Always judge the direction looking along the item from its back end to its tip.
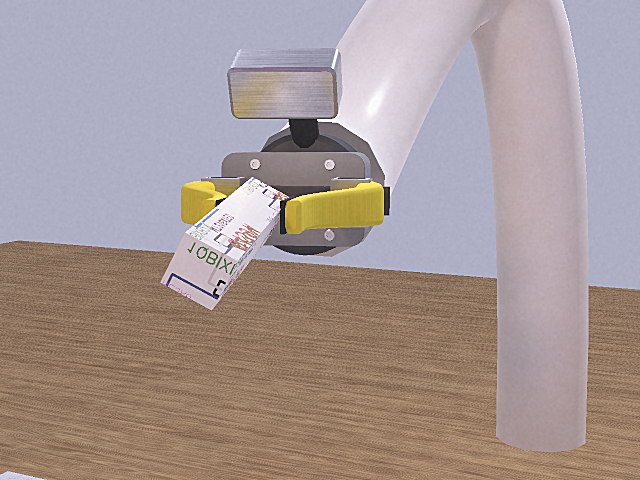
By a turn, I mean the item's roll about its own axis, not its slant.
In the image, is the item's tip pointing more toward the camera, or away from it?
toward
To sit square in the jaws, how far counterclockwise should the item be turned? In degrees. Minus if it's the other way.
-28
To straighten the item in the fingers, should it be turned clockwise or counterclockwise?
clockwise
